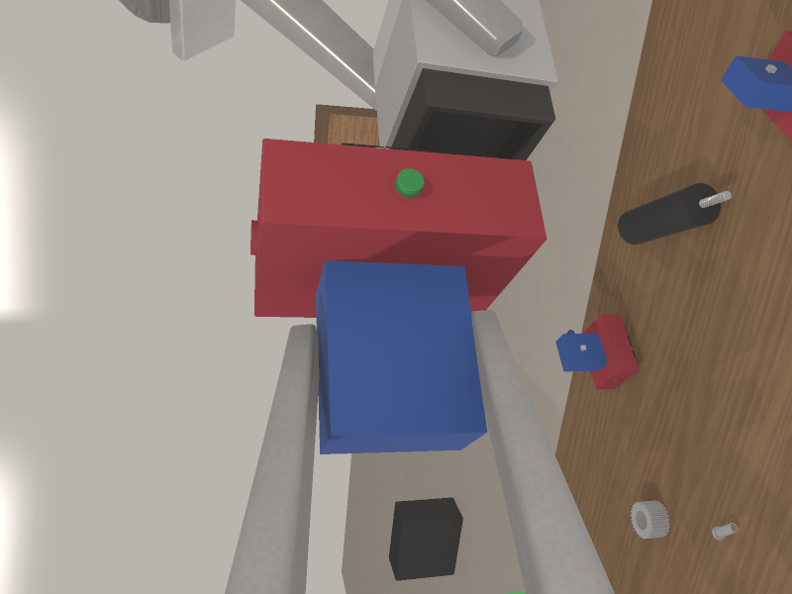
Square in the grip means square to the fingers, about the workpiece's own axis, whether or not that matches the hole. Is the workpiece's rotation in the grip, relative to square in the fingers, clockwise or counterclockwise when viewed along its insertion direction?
Clockwise
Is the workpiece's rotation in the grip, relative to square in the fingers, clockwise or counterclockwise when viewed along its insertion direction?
Clockwise
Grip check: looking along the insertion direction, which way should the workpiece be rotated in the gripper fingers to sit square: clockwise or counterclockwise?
Counterclockwise
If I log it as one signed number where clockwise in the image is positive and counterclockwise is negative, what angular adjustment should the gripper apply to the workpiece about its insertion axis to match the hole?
2°
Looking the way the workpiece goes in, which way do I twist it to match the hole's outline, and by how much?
Clockwise, 2°
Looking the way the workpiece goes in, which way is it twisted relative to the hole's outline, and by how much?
Counterclockwise, 2°
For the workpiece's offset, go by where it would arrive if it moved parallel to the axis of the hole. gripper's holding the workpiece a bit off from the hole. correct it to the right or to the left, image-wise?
to the right
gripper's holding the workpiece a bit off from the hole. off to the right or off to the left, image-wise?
to the left
